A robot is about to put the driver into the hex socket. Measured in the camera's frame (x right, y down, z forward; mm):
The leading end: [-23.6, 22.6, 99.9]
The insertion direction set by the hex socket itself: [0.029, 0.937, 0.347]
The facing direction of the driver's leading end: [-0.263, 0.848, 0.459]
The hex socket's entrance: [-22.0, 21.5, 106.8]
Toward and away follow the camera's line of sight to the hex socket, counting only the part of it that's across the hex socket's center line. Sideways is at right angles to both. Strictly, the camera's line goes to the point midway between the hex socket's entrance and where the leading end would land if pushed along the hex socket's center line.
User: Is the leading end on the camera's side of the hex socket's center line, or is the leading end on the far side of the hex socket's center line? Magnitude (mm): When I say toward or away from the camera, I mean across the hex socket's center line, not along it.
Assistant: 6.1 mm to the camera's side
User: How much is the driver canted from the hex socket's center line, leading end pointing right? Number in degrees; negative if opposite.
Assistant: -14
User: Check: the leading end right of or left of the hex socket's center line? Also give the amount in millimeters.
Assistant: 3.3 mm left
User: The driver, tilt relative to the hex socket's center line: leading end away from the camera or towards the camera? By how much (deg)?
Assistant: 12 deg away
